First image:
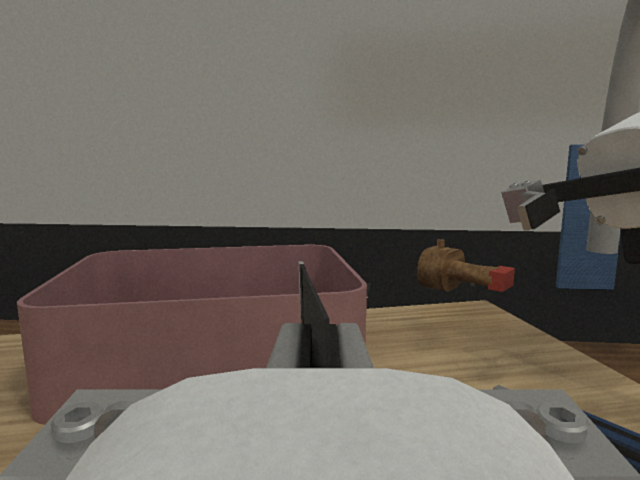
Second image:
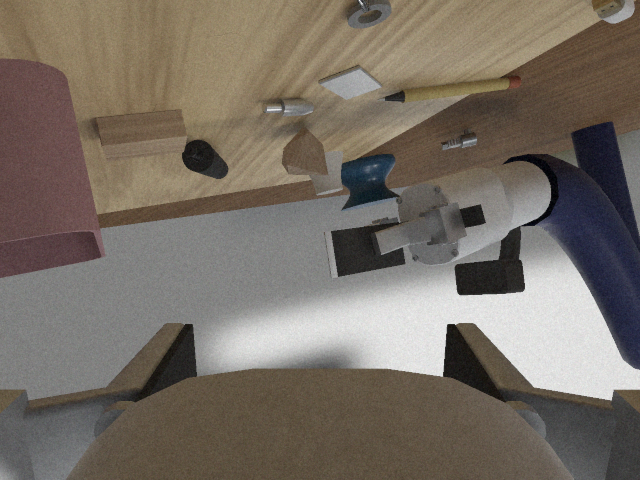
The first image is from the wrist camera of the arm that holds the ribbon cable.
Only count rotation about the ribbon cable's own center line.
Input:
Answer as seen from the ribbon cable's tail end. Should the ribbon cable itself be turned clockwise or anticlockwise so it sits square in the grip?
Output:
clockwise
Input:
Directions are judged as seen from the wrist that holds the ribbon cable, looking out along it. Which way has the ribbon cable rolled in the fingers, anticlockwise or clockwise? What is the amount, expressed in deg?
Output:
2° anticlockwise
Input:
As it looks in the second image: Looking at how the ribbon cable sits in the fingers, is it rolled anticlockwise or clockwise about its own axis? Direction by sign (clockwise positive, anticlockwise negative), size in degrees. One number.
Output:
+2
